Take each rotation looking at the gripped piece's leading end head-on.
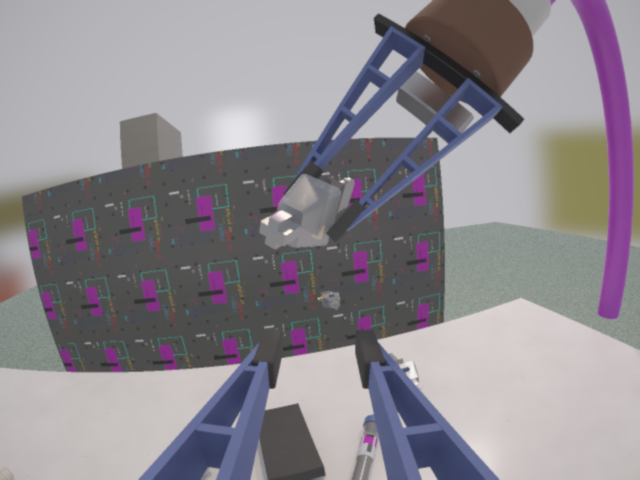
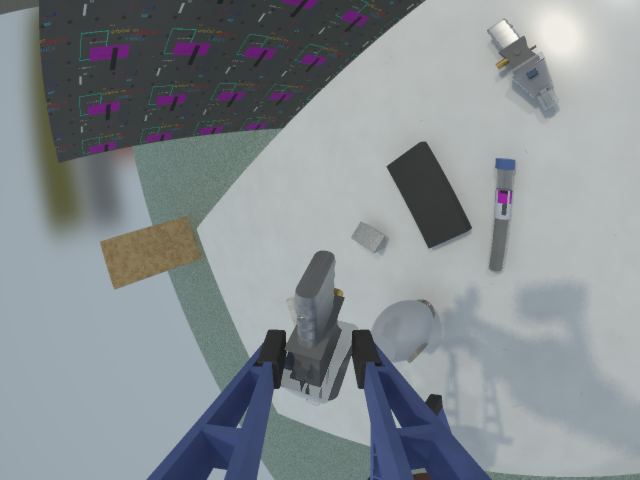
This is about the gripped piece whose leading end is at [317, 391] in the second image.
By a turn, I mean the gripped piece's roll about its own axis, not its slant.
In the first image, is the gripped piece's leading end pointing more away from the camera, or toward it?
Toward

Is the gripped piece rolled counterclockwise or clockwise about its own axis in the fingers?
Counterclockwise
